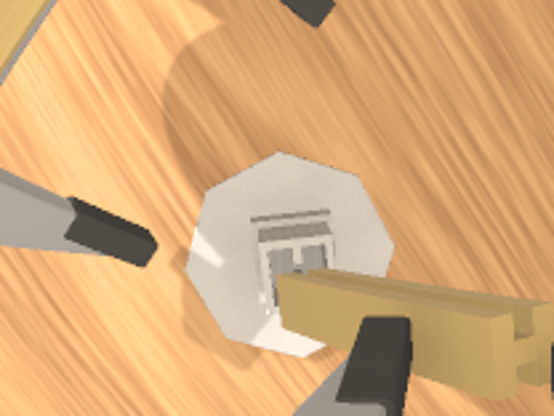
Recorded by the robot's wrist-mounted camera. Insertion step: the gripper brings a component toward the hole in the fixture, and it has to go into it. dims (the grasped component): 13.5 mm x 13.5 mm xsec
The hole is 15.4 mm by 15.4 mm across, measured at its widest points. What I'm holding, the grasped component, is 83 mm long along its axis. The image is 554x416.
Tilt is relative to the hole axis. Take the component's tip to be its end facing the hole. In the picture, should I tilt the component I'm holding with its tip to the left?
No
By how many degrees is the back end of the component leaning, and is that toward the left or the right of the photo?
22.9°, toward the right.
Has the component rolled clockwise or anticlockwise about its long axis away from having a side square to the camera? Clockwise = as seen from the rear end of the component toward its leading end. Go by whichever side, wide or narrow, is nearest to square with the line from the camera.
anticlockwise
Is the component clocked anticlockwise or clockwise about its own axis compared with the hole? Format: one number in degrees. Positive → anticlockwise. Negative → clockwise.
-2.7
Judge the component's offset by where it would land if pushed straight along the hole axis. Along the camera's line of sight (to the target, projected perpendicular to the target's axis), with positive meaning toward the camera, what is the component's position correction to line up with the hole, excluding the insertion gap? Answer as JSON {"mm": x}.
{"mm": 3.1}
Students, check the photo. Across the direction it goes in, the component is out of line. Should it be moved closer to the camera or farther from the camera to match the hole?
Closer
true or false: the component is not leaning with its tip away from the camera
false
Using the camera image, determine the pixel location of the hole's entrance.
(299, 275)
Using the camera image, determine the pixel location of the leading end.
(302, 297)
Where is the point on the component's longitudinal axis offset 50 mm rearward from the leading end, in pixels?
(412, 325)
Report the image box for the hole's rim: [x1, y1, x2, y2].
[268, 245, 330, 305]
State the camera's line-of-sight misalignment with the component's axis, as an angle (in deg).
26.0 degrees
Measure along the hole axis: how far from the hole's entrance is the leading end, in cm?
Can't tell exactly at this size: about 0.00 to 1.40 cm. A closer look would help.
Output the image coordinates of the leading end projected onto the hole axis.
(302, 285)
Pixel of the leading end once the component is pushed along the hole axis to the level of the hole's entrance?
(300, 286)
